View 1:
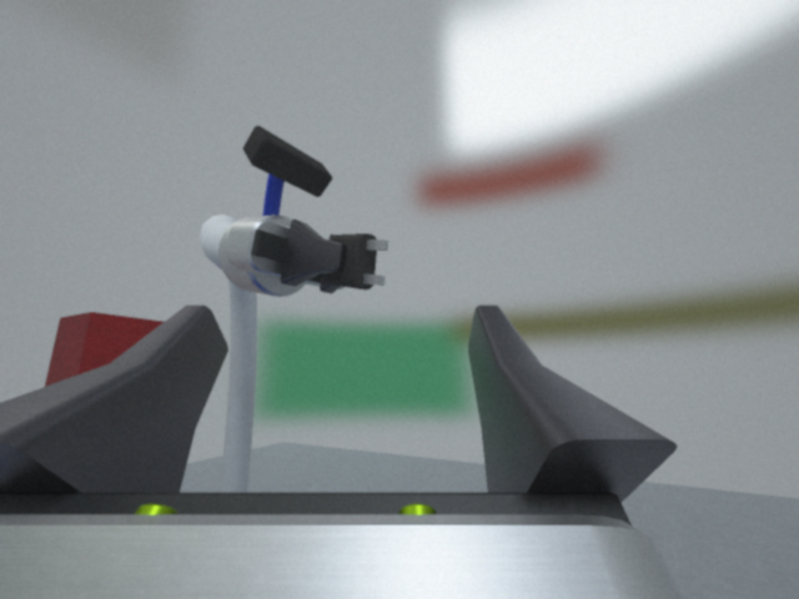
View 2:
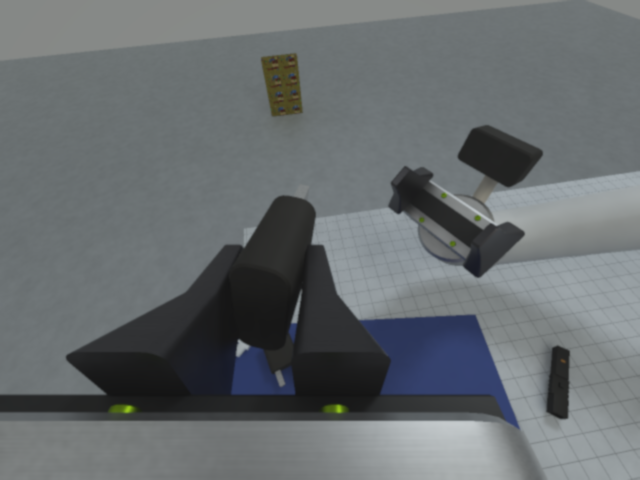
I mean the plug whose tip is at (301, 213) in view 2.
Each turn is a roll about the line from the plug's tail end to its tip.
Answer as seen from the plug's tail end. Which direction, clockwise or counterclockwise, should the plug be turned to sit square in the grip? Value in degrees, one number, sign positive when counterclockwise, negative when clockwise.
+8
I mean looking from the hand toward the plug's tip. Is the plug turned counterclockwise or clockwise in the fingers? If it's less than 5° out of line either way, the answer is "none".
clockwise
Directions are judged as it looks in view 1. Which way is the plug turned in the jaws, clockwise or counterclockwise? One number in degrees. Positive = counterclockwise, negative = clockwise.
+8
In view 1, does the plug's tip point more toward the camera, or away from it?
toward
